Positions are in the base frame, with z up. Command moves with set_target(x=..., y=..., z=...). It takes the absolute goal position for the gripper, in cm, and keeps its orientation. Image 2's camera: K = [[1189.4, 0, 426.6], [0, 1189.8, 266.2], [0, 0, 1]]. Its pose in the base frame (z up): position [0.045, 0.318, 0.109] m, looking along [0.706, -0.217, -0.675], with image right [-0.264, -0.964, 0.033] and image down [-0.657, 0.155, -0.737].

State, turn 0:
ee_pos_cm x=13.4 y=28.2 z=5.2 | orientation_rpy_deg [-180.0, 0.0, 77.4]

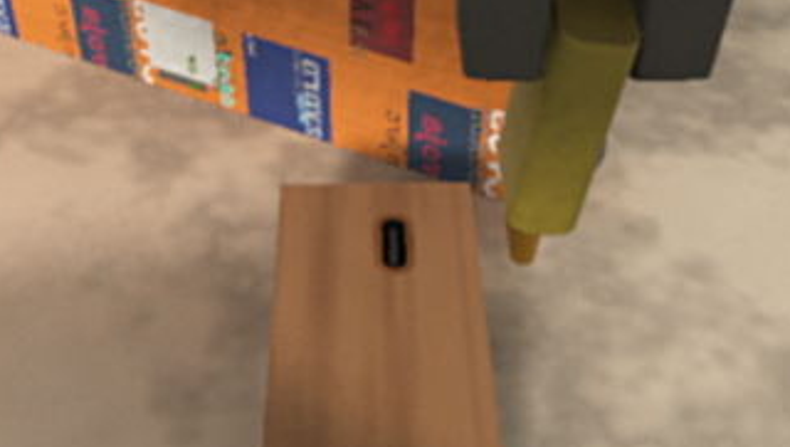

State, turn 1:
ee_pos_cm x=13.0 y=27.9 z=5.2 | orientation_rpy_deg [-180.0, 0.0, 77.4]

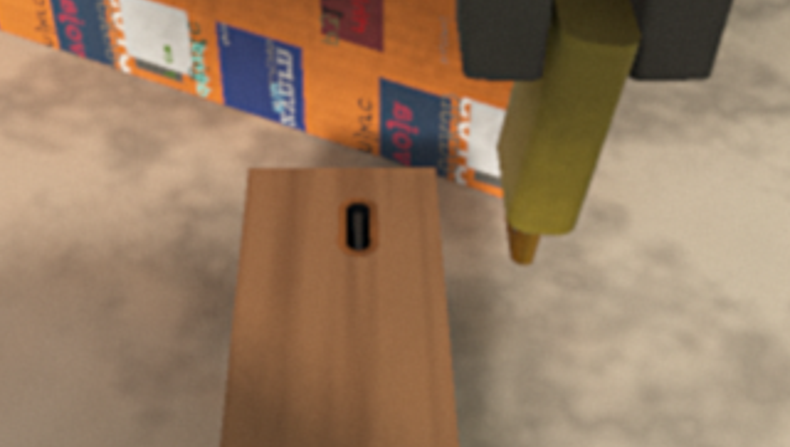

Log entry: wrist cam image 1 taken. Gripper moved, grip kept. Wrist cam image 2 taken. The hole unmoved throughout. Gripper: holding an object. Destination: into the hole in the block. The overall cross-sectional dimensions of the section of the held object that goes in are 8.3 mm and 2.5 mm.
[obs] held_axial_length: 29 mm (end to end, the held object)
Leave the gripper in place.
set_target(x=13.0, y=27.9, z=5.2)

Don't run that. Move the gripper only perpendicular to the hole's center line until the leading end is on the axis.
set_target(x=14.5, y=29.3, z=5.2)

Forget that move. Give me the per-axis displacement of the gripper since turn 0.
x=-0.4 y=-0.3 z=0.0
